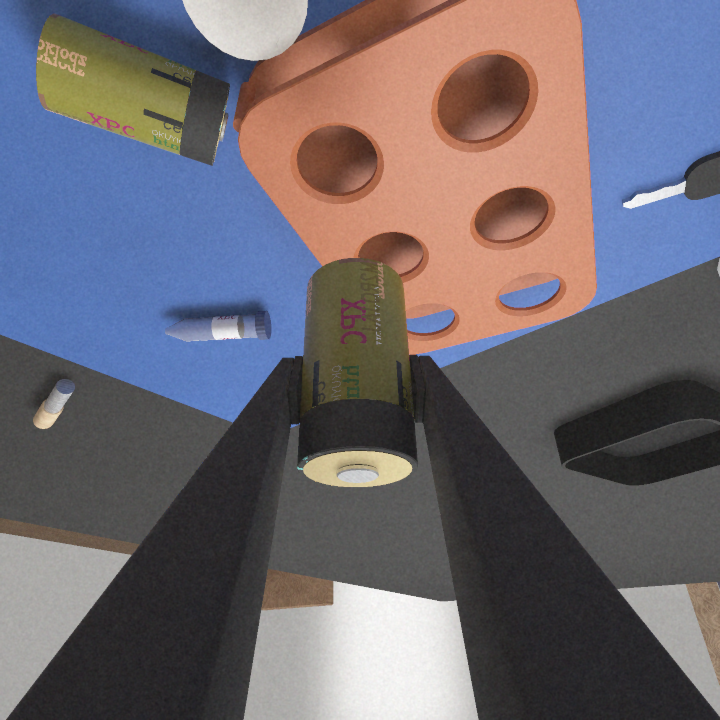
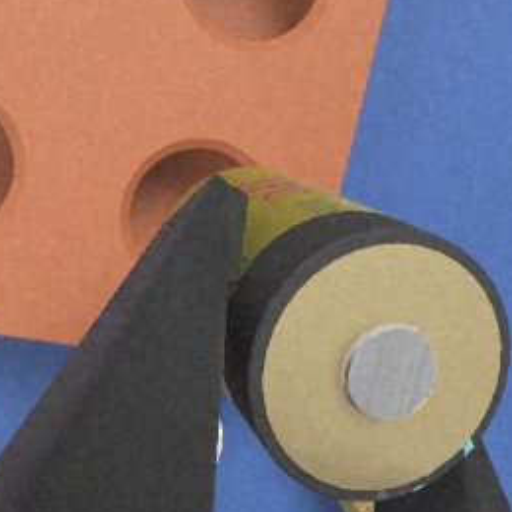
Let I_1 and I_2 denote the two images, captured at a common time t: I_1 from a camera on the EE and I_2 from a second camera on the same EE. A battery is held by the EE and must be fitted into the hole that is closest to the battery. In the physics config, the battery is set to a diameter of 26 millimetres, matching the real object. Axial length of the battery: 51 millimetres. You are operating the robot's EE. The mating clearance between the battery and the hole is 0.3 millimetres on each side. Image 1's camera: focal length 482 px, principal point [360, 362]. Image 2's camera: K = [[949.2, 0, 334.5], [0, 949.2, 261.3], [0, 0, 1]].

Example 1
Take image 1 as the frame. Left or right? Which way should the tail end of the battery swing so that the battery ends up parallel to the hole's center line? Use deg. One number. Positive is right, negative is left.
0

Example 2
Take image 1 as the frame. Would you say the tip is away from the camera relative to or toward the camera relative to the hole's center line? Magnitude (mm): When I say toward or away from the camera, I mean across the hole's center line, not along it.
0 mm
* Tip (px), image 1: [355, 290]
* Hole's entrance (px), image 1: [337, 166]
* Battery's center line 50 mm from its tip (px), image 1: [357, 470]
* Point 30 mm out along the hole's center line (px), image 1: [336, 231]
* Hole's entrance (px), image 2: [200, 218]
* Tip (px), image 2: [247, 259]
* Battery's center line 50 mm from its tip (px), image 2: [387, 370]
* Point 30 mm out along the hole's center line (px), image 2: [238, 247]
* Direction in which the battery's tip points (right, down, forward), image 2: [-0.34, -0.20, 0.92]
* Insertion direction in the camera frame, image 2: [-0.34, -0.21, 0.92]
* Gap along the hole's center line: 53 mm
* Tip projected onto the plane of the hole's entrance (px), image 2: [176, 202]
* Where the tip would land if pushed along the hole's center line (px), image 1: [353, 165]
